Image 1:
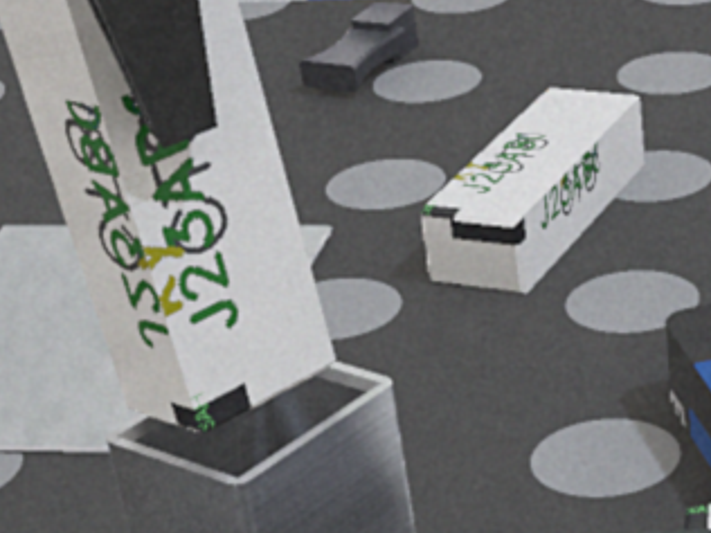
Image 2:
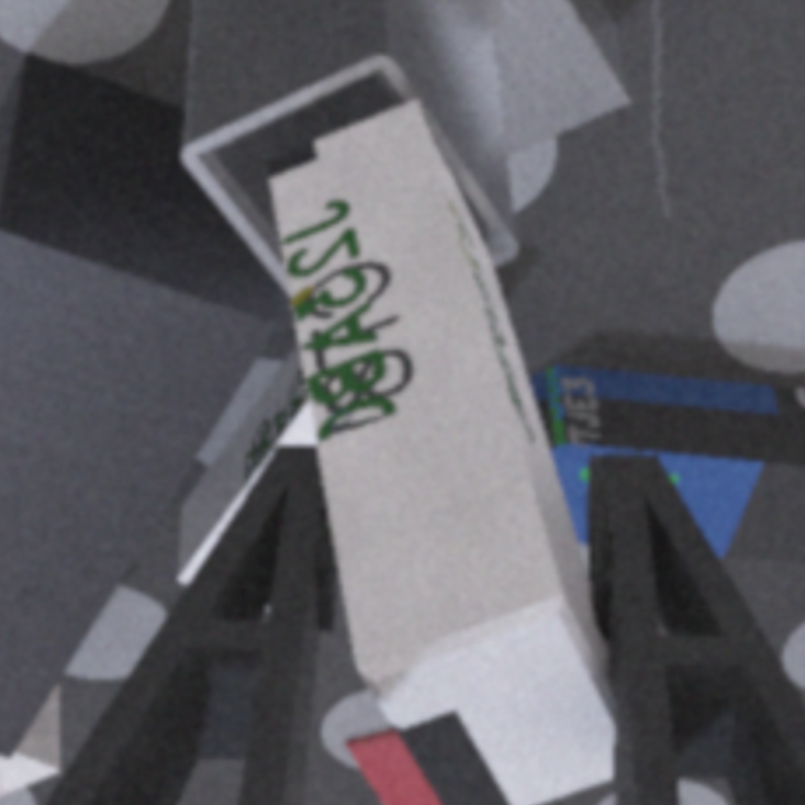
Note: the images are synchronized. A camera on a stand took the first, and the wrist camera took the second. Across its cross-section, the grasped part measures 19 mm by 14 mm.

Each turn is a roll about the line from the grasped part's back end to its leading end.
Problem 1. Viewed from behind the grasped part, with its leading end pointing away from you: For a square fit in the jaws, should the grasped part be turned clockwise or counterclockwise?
Clockwise
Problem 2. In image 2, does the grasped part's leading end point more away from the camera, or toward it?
Away
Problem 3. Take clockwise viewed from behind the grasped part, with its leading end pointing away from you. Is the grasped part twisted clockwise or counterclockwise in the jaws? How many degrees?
Counterclockwise, 20°
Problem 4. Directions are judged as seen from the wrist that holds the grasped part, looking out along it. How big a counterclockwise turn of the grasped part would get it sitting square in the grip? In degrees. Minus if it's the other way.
-20
